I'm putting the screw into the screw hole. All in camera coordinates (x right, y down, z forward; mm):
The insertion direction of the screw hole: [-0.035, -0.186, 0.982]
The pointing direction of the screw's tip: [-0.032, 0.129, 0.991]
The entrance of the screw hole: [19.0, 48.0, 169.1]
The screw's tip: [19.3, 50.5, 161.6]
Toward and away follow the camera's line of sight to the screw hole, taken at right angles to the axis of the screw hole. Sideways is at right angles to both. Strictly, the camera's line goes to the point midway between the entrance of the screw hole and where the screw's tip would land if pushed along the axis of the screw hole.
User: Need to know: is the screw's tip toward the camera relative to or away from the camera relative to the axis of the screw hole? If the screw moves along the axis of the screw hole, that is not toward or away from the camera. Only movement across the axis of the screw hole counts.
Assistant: away
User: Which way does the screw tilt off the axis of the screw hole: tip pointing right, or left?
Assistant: left
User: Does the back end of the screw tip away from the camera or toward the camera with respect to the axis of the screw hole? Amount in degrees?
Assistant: toward, 17.4 deg
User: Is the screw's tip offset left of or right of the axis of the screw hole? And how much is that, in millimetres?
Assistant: left, 0.3 mm
